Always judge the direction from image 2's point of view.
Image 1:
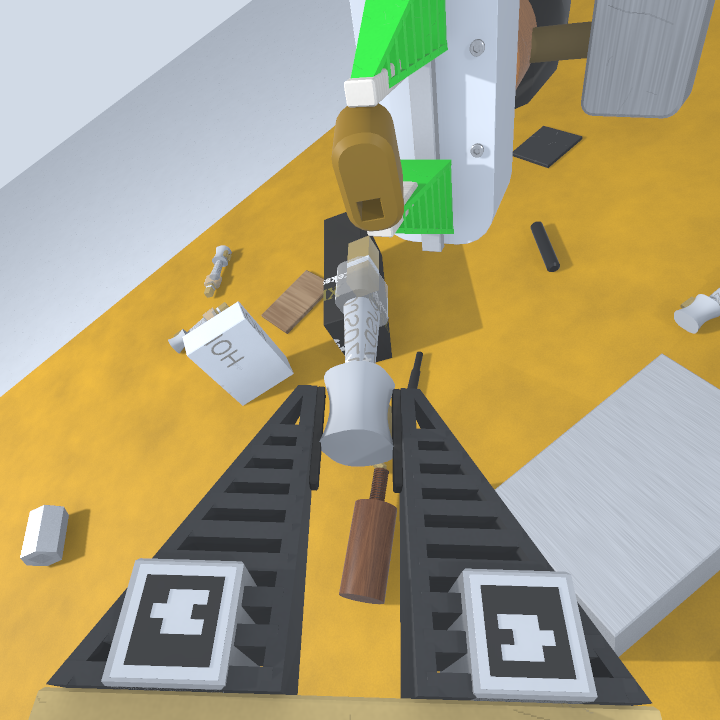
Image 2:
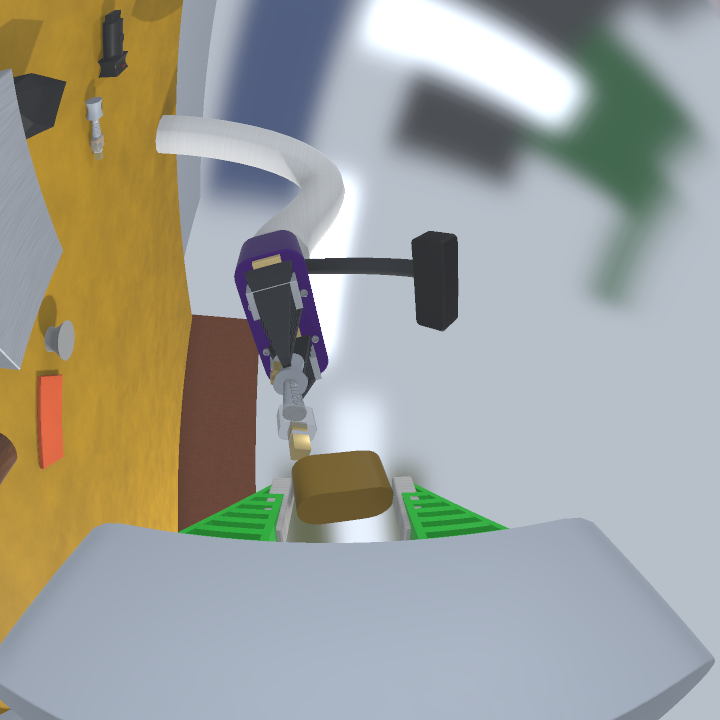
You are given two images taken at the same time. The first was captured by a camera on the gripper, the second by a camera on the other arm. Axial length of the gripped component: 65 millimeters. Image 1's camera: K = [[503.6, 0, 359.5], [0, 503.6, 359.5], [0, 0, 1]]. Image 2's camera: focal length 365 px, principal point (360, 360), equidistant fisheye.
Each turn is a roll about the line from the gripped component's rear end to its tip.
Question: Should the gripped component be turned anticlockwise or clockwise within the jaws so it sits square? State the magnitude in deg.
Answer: 28.7° anticlockwise

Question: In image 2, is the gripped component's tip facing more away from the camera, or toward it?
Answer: toward

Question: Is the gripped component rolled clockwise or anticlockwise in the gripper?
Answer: clockwise
